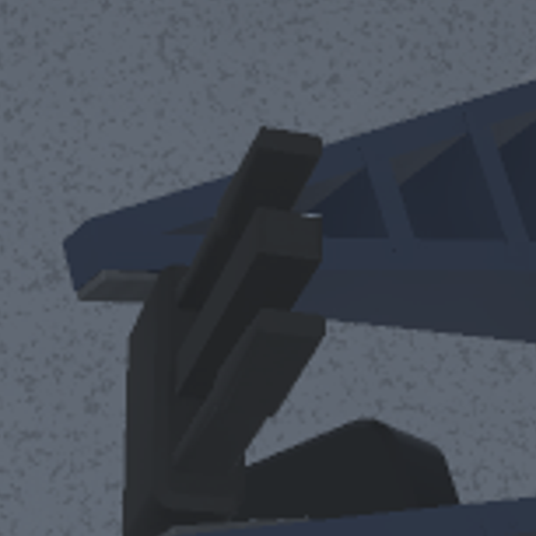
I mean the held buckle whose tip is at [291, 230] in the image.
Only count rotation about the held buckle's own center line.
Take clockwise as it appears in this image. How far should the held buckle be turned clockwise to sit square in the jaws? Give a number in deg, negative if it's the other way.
-16
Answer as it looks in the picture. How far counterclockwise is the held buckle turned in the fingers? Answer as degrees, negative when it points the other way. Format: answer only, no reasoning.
-16
